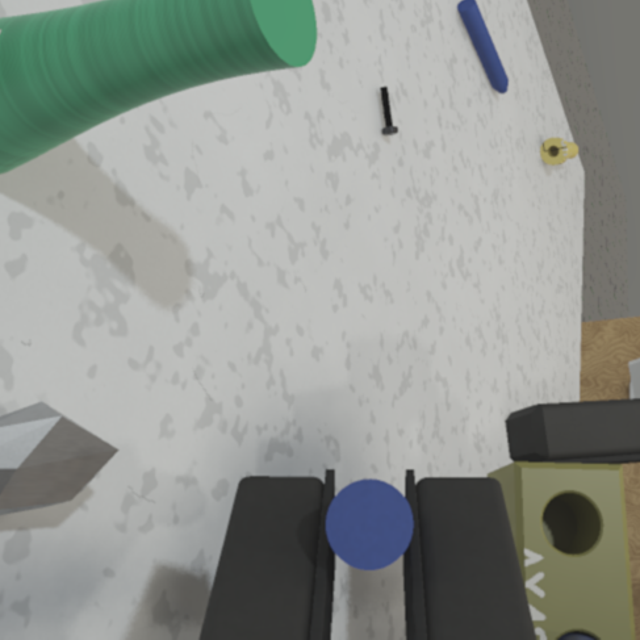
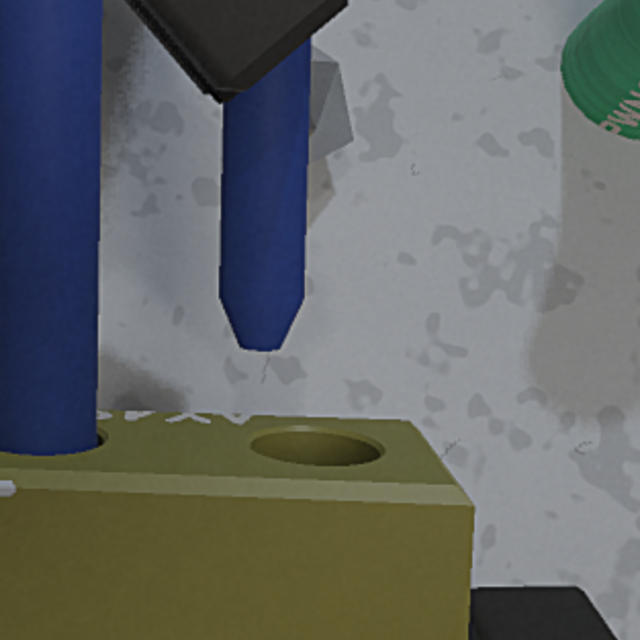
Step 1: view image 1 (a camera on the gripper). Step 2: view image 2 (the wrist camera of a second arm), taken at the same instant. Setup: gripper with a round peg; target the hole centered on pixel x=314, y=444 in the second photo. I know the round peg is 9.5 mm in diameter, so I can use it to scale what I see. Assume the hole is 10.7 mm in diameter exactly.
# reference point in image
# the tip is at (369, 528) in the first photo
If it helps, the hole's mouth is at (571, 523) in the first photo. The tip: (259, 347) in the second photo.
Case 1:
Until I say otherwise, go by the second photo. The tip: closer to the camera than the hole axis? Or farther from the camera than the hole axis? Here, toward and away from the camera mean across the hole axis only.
Farther
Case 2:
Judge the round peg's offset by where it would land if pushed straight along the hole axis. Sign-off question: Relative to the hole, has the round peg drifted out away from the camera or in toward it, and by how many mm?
Out away from the camera, 35.8 mm
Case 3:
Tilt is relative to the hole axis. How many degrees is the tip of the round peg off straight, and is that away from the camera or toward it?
2°, toward the camera
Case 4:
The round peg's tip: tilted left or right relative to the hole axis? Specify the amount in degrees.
0°
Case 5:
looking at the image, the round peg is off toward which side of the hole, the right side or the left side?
the left side
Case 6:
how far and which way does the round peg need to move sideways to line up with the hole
5.5 mm right
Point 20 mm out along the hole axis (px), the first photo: (607, 521)
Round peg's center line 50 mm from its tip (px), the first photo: (369, 524)
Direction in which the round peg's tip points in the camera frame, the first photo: [-0.02, 0.32, 0.95]
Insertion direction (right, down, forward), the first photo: [-0.05, 0.32, 0.95]
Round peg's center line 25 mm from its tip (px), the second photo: (265, 124)
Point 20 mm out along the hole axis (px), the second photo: (323, 207)
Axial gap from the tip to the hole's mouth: 0.2 mm
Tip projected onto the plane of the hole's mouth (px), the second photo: (259, 349)
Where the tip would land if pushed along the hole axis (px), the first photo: (369, 528)
